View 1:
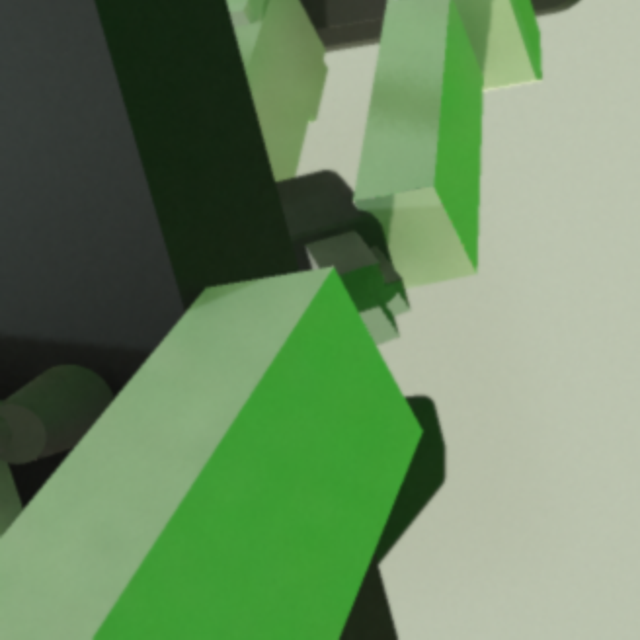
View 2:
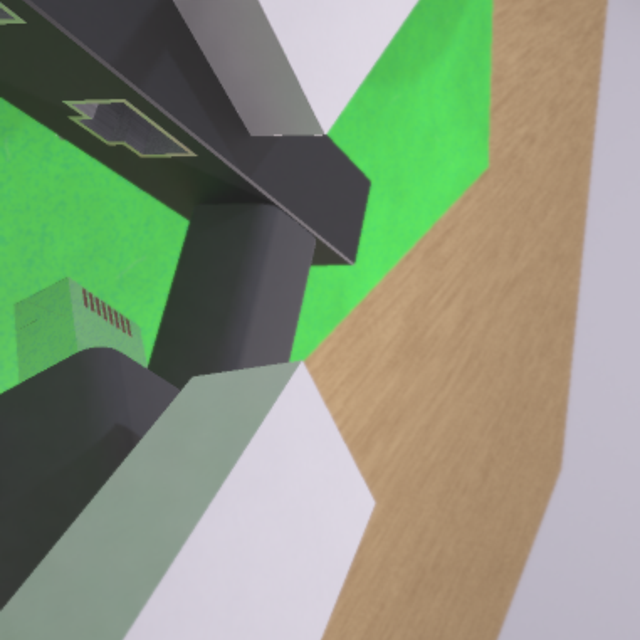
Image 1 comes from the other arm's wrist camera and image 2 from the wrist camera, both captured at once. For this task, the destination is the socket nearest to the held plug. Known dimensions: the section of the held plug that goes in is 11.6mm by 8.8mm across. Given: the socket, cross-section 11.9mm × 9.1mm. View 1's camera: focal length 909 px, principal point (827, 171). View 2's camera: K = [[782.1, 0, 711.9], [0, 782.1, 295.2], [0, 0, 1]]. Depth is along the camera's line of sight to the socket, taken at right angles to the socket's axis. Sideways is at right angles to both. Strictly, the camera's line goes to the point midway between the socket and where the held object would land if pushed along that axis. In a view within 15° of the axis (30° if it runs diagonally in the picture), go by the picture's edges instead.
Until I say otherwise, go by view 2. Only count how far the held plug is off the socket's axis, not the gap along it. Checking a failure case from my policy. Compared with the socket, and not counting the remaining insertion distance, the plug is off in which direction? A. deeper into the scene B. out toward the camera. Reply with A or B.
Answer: A
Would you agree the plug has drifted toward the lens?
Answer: No
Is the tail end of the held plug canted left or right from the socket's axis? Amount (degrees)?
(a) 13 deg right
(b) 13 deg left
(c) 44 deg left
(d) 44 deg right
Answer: a
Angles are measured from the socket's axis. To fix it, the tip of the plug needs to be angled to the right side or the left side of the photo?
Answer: It needs to be angled to the right side.
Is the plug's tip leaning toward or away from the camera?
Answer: It's leaning away from the camera.
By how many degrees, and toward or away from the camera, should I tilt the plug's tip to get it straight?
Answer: 35 degrees, toward the camera.
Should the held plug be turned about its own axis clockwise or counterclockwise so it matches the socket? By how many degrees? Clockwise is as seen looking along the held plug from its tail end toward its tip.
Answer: clockwise, 1 deg
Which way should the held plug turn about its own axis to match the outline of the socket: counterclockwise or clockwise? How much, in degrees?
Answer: clockwise, 1 deg
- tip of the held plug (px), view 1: (364, 309)
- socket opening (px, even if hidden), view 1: (206, 337)
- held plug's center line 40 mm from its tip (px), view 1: (309, 223)
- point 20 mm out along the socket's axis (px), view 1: (307, 286)
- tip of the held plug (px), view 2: (80, 314)
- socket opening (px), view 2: (133, 129)
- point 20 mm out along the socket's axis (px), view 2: (87, 268)
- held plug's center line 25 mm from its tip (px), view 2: (100, 465)
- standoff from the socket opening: 24 mm
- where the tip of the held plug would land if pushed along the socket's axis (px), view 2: (134, 151)
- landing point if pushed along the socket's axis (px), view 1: (257, 376)
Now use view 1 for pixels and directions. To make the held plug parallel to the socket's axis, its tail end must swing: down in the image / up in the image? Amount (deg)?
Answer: down, 24 deg
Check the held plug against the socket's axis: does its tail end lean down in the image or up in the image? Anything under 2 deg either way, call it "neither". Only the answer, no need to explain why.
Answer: up
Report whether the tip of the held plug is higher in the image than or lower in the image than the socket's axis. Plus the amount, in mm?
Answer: lower, 6 mm
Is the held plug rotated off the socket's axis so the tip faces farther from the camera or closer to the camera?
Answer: closer
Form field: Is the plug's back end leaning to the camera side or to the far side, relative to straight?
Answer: The back end leans 30° to the far side.
